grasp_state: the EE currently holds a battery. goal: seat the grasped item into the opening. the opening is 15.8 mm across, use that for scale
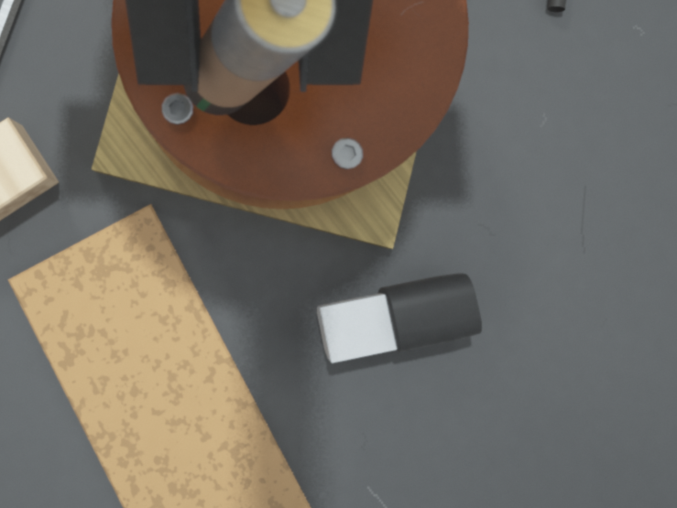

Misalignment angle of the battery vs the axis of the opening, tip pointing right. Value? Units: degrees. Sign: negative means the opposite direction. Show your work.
Tip at (217, 80)
30 mm back along its center line: (252, 40)
If it were straight, that would be at (214, 38)
The difference has a component of 38.4 px right
At about 6.2 px/mm, that's 38.4 / 6.2 = 6.2 mm
Its top leans asin(6.2 / 30) = 12° that way, so its tip points left
So: -12
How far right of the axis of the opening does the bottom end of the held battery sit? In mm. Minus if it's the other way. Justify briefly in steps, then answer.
Tip at (217, 80), opening at (253, 88)
Gap along the axis ≈ 8.4 mm
Pushed straight in, it lands at (218, 89)
Its miss has a component of 34.3 px left
Scale that way ≈ 4.71 px/mm
Offset = 34.3 / 4.71 = 7.3 mm
So: -7.3
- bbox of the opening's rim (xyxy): [216, 52, 289, 124]
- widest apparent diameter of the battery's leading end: 71 px
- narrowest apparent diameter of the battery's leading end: 68 px
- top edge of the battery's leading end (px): (218, 45)
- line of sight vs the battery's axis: 17 degrees
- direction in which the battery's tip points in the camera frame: [-0.23, 0.09, 0.97]
